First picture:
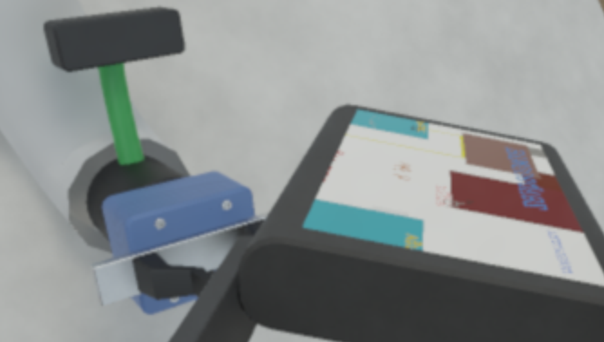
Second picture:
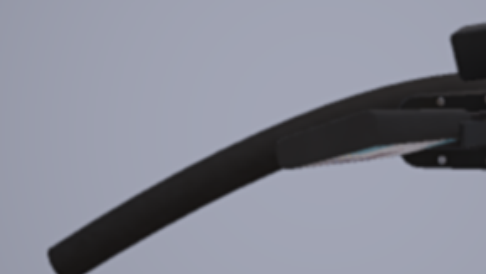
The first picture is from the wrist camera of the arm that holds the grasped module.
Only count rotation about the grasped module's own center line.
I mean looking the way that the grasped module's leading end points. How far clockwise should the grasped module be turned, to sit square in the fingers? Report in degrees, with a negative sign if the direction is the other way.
-13
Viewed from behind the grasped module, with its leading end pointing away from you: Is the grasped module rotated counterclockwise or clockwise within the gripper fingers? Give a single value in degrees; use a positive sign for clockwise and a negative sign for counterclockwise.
+13
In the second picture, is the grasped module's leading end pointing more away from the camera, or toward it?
Toward
